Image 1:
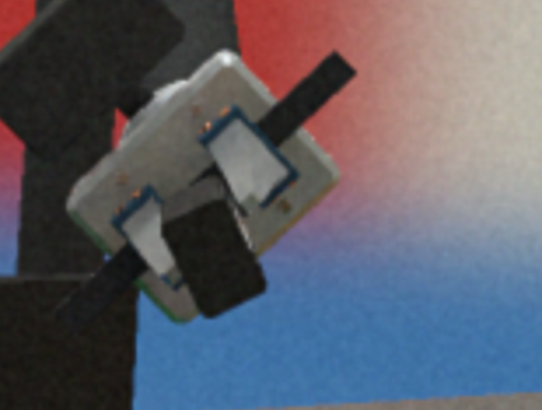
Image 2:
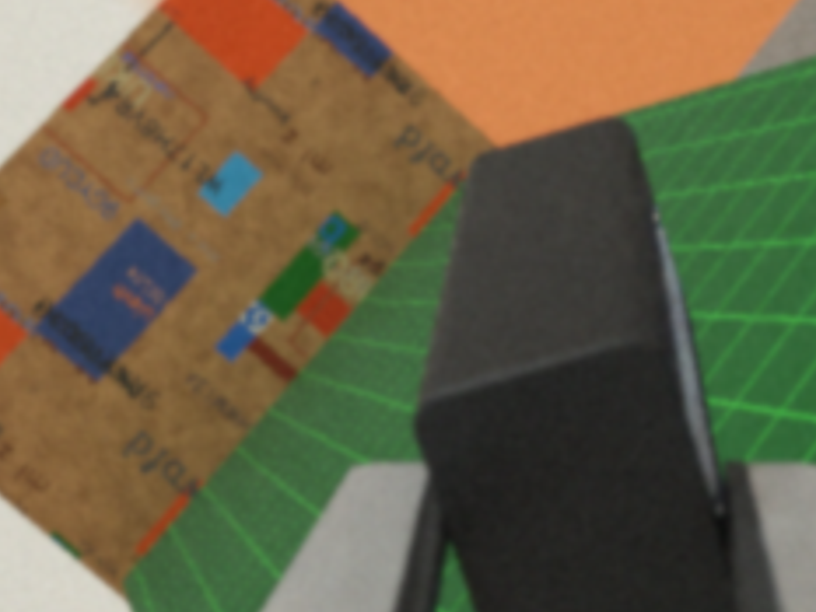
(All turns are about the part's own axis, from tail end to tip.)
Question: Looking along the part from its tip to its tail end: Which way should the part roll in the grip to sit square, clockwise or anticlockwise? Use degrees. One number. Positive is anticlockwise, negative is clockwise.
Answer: 17
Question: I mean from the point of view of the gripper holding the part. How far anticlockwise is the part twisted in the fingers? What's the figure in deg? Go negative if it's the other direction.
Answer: 17
